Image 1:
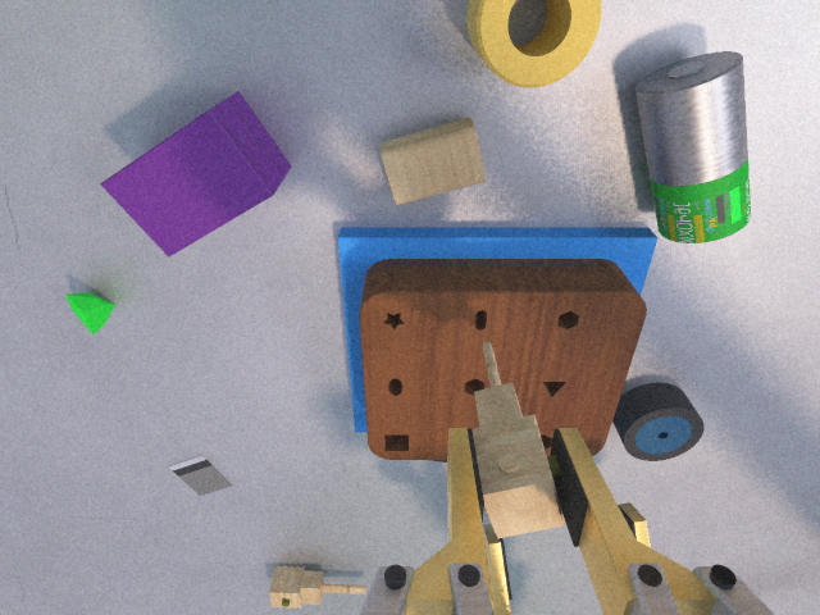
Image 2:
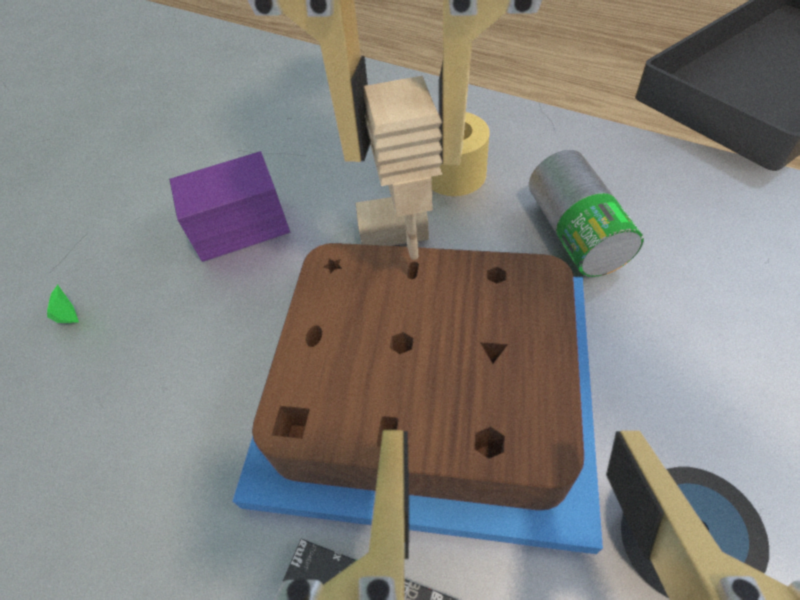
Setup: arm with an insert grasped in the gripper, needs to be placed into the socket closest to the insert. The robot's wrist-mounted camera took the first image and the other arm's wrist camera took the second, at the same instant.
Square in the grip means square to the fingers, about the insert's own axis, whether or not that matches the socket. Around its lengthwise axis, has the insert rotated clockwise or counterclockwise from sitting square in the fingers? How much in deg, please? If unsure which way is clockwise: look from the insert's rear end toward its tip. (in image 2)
counterclockwise, 19°

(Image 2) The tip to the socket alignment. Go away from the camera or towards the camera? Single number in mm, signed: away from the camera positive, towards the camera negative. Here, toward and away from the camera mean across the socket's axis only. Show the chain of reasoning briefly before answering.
Image 2: tip at (412, 251), socket at (413, 270)
Image 1: tip at (488, 349), socket at (481, 320)
Let g be the gap along the axis, d the offset away from image 2's camera, and s the offset to the right in image 2
s ≈ 0.6 mm
In image 2 it looks 7.5 mm out along the axis: 0.63 g + 0.78 d = 7.5
In image 1 it looks 11.6 mm out along the axis: 0.59 g - 0.81 d + 0.05 s = 11.6
Solving: g = 15.6 mm, d = -3.0 mm
So: 3.0

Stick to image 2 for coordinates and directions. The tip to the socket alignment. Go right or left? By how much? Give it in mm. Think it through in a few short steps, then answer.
Tip at (412, 251), socket at (413, 270)
Gap along the axis ≈ 15.6 mm
Pushed straight in, it lands at (414, 275)
Its miss has a component of 1.4 px right
Scale that way ≈ 2.3 px/mm
Offset = 1.4 / 2.3 = 0.6 mm
So: left, 0.6 mm

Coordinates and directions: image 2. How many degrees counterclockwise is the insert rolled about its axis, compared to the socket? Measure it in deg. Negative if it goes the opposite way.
19

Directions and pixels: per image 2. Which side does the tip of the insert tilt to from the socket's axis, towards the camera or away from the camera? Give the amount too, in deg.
0°
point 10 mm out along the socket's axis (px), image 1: (484, 334)
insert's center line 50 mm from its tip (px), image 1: (510, 451)
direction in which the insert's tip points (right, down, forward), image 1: [0.00, -0.55, 0.83]
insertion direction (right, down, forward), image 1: [0.00, -0.55, 0.83]
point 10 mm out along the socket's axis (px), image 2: (411, 255)
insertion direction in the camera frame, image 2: [0.08, 0.58, 0.81]
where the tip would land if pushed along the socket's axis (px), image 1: (483, 326)
